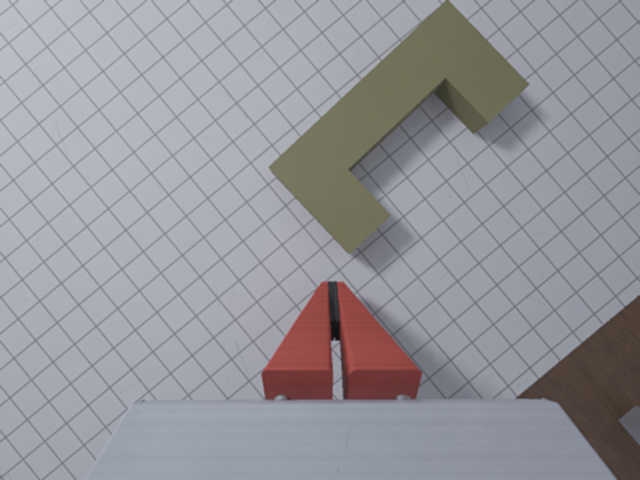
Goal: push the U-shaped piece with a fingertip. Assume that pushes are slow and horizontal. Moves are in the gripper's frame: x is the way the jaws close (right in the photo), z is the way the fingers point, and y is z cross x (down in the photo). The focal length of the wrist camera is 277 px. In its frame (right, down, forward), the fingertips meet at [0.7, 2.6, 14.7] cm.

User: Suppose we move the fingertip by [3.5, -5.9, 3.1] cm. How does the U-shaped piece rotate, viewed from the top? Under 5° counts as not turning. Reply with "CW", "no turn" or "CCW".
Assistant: CCW

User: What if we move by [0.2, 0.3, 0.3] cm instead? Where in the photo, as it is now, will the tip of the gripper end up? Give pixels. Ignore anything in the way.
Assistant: [335, 291]
